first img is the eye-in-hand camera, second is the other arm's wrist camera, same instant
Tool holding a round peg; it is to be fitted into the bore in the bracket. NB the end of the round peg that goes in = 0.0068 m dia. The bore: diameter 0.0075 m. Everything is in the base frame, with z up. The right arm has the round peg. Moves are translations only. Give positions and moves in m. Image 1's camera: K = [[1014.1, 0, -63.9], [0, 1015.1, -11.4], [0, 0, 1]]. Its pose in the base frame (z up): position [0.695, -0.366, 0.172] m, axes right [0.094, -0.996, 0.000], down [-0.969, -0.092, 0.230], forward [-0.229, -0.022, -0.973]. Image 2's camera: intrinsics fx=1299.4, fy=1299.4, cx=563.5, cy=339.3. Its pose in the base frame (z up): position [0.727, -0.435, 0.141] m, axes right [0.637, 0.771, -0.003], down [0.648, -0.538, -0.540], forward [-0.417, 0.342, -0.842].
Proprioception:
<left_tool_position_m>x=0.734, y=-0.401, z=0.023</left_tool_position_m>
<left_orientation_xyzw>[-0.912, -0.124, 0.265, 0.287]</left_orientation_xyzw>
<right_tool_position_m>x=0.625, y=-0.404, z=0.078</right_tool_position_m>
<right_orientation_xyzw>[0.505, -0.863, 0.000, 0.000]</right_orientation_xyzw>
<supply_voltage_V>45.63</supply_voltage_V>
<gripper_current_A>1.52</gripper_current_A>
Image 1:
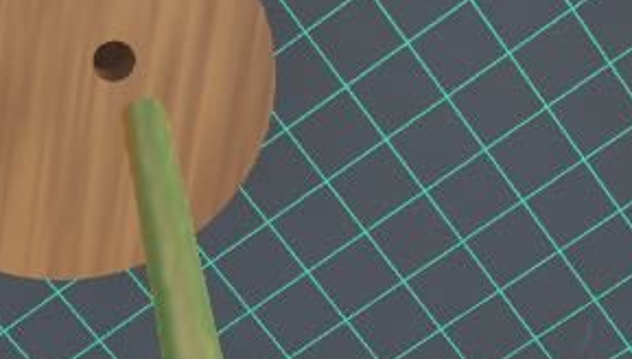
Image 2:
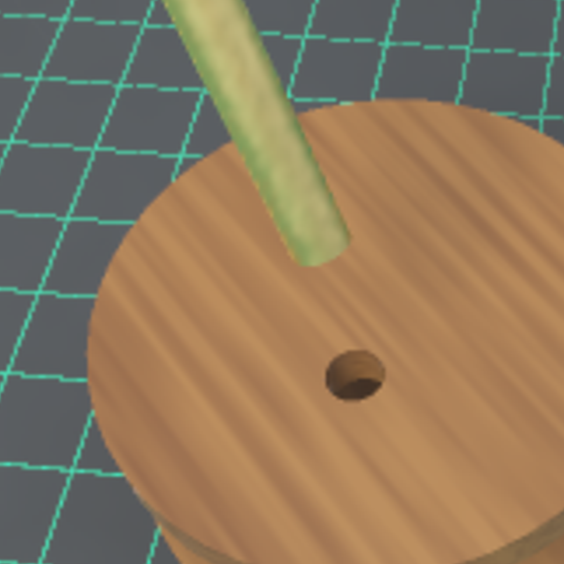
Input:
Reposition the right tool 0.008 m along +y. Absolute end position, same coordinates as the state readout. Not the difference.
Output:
x=0.625, y=-0.396, z=0.078
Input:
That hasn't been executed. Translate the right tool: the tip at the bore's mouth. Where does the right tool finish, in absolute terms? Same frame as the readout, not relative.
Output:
x=0.625, y=-0.404, z=0.051
